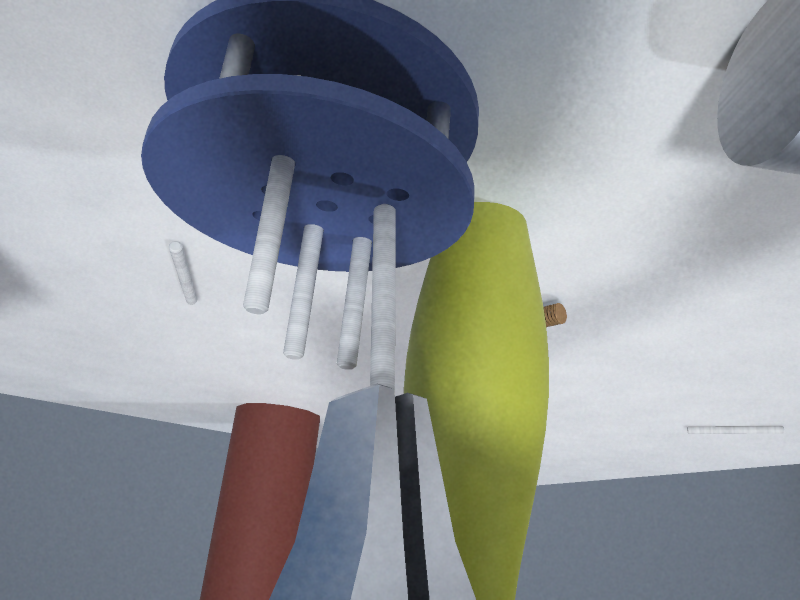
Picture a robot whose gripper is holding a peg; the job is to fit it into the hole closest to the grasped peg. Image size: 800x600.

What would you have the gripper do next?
Tilt the peg's tail end 5° left and 4° to the far side, pivoting on its leading end. Move the peg 0.0024 m right. Then slide it straight in.
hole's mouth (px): (397, 194)
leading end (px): (384, 208)
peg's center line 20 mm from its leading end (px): (383, 295)
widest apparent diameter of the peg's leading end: 15 px
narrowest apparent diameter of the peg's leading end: 9 px
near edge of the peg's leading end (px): (385, 203)
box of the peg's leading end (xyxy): [377, 203, 392, 212]
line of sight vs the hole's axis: 58°
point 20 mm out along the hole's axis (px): (388, 282)
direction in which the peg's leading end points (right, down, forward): [0.00, -0.90, 0.44]
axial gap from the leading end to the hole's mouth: 0.0034 m
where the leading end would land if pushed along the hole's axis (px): (386, 193)
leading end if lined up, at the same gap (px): (396, 209)
